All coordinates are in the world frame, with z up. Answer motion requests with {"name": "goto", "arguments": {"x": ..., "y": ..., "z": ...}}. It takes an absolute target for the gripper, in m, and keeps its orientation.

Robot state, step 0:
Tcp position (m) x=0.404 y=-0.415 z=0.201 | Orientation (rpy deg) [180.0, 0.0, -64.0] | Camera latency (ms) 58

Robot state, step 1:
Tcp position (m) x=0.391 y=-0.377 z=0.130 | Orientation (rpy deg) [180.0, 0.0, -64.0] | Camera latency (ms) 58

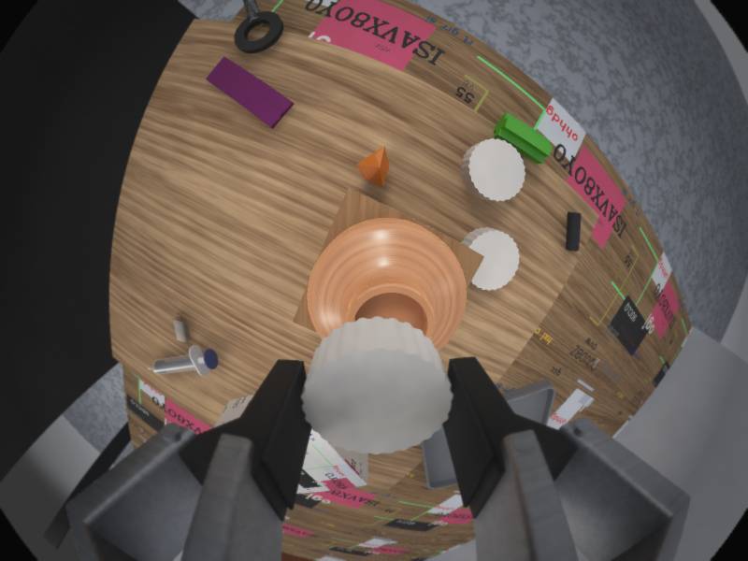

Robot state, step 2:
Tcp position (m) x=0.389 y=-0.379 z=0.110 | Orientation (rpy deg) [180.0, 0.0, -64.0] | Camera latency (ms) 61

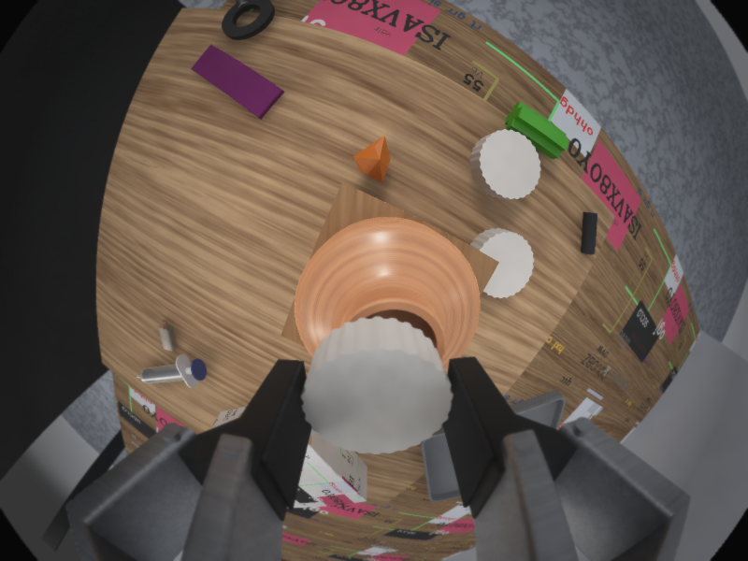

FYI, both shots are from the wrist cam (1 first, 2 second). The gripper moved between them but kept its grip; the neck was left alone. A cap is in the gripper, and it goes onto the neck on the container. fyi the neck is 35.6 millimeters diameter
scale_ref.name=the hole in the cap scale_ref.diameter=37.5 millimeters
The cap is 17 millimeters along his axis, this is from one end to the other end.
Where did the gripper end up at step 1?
x=0.391 y=-0.377 z=0.130

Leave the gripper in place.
{"name": "goto", "arguments": {"x": 0.389, "y": -0.379, "z": 0.110}}
